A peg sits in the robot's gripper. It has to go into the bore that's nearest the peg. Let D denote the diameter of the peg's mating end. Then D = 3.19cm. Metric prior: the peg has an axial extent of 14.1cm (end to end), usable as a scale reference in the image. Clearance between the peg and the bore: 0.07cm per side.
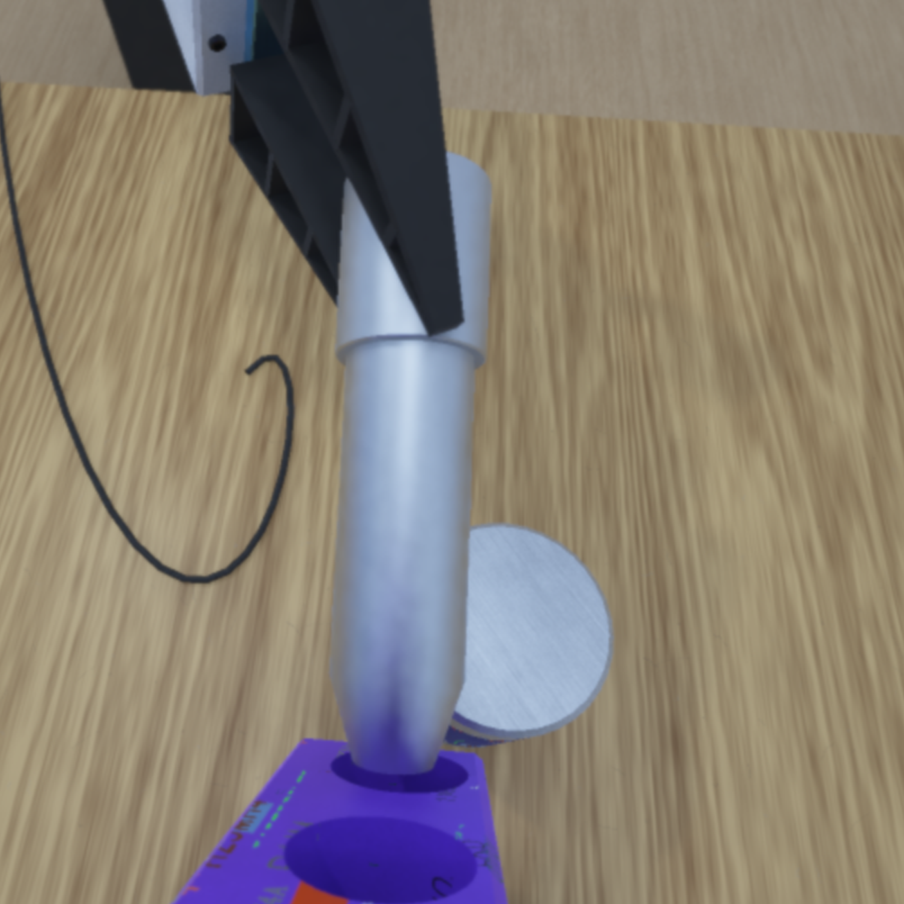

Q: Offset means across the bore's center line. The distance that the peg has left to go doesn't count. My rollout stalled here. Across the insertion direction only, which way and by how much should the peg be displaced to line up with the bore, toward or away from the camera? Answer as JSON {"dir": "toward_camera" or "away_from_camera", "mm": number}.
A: {"dir": "away_from_camera", "mm": 7.5}

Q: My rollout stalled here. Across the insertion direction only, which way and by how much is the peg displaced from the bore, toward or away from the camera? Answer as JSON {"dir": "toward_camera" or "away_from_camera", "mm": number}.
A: {"dir": "toward_camera", "mm": 7.5}

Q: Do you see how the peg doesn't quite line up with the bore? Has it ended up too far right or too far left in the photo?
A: It's ended up too far left.
